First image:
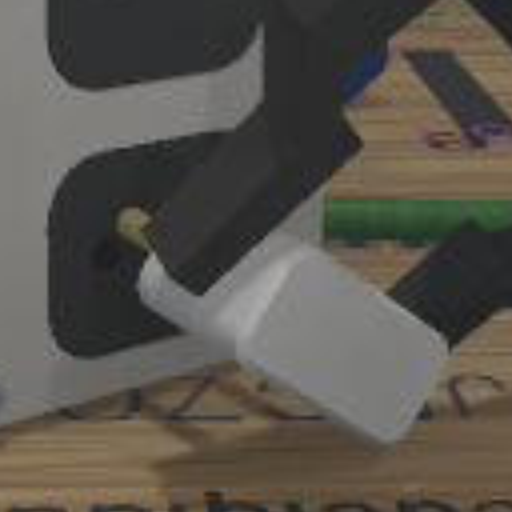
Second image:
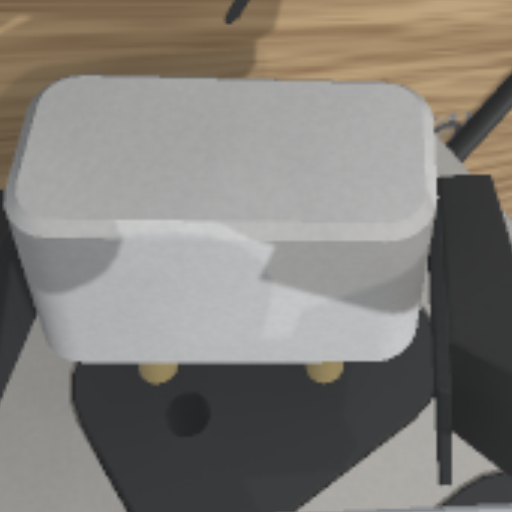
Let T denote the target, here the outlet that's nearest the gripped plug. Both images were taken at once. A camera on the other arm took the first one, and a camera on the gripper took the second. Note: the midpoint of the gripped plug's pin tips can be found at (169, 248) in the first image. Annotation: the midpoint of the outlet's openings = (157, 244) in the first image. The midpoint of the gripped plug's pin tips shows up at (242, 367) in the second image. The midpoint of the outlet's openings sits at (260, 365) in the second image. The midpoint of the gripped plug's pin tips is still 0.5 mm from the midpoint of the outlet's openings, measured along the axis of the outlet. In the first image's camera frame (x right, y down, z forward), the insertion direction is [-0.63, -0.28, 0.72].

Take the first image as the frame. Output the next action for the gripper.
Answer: Tilt the gripped plug's rear end 4° up in the image and 2° farther from the camera, pivoting on its leading end. Twist it 36° counterclockwise, as seen from its rear end. Shift the gripped plug 2.0 mm closer to the camera. Then slide it straight in.
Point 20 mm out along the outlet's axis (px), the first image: (245, 281)
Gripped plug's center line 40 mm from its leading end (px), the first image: (339, 346)
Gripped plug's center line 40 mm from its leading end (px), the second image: (230, 164)
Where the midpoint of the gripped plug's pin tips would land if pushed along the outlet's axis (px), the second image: (242, 369)
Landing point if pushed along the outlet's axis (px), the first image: (167, 247)
